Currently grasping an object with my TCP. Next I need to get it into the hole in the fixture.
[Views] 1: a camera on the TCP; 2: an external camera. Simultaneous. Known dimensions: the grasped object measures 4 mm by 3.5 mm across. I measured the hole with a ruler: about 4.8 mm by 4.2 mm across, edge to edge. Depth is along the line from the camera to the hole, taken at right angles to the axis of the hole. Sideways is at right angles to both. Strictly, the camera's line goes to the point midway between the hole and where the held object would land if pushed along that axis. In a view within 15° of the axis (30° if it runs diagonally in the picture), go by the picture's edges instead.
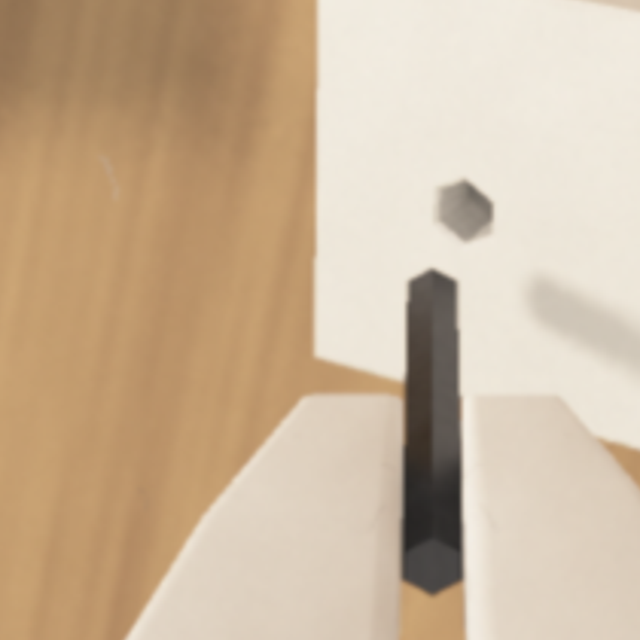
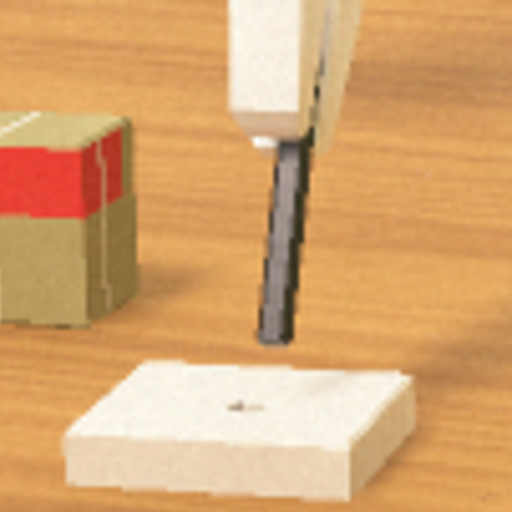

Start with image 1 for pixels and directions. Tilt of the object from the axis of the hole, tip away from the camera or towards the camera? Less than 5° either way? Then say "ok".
away

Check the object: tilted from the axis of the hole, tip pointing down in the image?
no

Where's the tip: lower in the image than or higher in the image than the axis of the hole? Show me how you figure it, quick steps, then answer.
Tip at (432, 292), hole at (464, 213)
Gap along the axis ≈ 6.5 mm
Pushed straight in, it lands at (475, 253)
Its miss has a component of 37.3 px down in the image
Scale that way ≈ 14.7 px/mm
Offset = 37.3 / 14.7 = 2.5 mm
Final answer: lower
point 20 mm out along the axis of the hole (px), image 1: (318, 339)
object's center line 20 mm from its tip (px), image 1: (432, 456)
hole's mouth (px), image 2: (248, 405)
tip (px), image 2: (273, 344)
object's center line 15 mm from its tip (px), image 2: (288, 205)
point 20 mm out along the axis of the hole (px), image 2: (243, 219)
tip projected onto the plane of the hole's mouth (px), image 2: (275, 404)

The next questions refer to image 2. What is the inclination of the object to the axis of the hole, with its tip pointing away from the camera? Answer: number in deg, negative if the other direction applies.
-27

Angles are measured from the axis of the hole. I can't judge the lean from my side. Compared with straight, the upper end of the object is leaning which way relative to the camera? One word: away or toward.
away
